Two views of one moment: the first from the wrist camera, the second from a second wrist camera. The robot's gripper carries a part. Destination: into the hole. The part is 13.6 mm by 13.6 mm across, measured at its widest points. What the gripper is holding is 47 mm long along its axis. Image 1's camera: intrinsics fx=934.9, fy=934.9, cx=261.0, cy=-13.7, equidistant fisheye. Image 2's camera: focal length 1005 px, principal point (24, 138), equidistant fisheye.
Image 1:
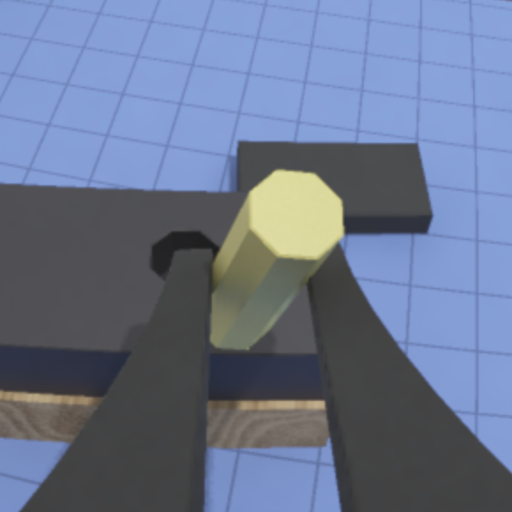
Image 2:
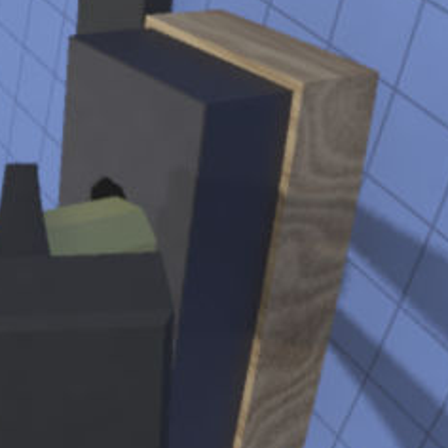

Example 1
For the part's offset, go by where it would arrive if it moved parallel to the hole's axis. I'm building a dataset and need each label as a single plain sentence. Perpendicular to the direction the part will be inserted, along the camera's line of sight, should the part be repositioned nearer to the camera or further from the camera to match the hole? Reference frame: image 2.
It should be repositioned further from the camera.
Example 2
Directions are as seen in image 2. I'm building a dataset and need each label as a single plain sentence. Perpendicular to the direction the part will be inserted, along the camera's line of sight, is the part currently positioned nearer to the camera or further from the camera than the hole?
It is positioned nearer to the camera.
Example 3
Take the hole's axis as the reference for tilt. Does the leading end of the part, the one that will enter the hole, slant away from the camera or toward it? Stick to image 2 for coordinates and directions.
away
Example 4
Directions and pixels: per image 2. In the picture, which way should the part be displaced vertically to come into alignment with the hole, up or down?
Up
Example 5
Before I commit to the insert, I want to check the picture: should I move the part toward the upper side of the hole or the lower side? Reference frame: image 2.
Move it toward the upper side in the picture.
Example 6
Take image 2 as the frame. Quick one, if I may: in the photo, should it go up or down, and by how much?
Up, 4.7 mm
